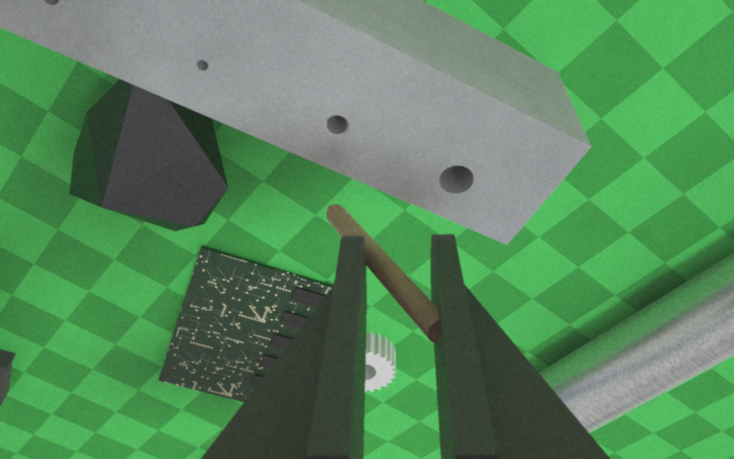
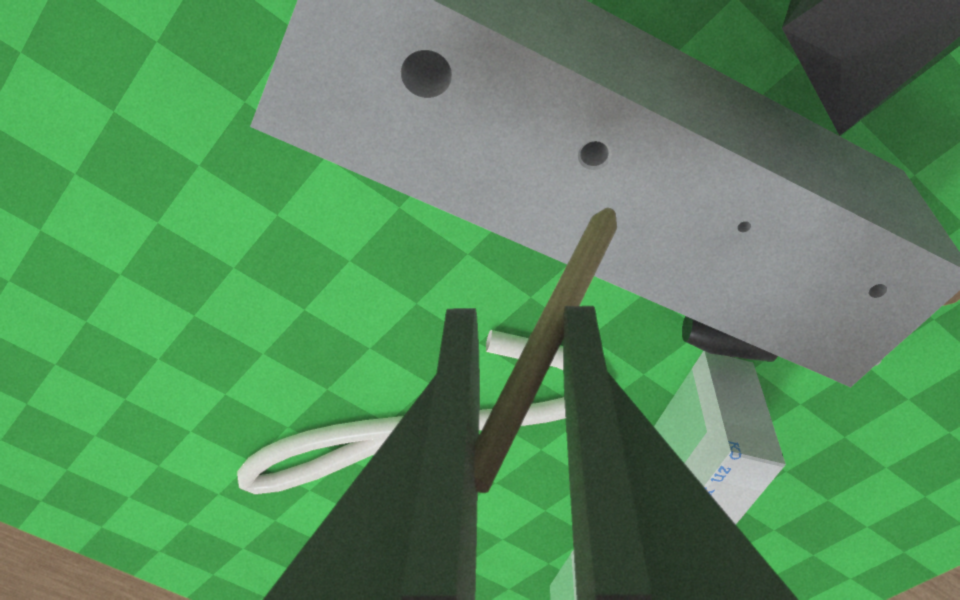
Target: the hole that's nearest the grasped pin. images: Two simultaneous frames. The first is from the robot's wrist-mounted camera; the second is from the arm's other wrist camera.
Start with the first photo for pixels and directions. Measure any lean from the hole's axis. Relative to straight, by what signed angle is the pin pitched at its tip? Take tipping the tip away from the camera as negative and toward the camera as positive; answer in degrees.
-17°
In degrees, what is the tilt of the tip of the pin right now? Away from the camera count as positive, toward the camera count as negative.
+17°
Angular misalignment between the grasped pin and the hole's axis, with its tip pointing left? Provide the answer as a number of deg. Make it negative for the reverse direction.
+22
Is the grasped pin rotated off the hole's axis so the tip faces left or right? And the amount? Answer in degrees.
left, 22 degrees
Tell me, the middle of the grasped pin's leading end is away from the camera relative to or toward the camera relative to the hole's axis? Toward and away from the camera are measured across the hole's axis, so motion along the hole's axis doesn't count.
away
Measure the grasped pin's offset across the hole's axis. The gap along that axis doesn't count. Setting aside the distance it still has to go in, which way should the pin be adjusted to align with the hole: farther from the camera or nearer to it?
Nearer
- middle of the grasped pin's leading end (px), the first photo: (331, 209)
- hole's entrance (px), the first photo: (336, 125)
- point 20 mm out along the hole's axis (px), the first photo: (331, 173)
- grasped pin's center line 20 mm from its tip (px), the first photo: (366, 248)
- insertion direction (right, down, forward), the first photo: [0.02, -0.64, 0.77]
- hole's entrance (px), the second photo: (594, 155)
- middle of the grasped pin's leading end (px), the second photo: (609, 212)
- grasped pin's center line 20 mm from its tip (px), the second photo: (561, 308)
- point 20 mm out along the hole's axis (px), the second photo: (604, 217)
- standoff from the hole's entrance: 26.2 mm
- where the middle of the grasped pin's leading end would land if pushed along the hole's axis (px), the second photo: (595, 130)
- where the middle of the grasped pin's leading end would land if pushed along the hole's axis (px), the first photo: (338, 143)
